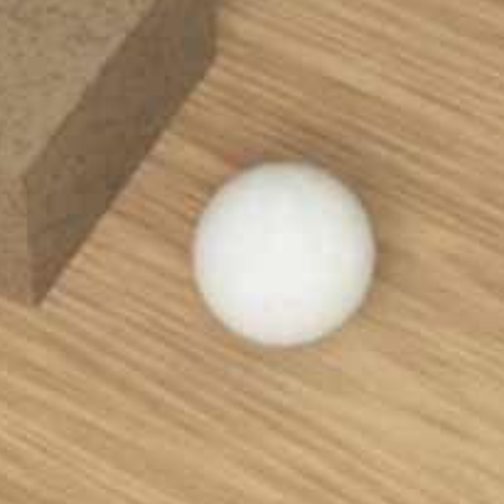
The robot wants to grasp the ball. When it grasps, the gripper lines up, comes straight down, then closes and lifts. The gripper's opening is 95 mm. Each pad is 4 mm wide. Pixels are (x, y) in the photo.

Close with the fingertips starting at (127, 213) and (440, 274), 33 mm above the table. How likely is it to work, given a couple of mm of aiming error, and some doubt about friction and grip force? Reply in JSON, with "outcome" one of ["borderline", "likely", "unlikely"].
{"outcome": "likely"}
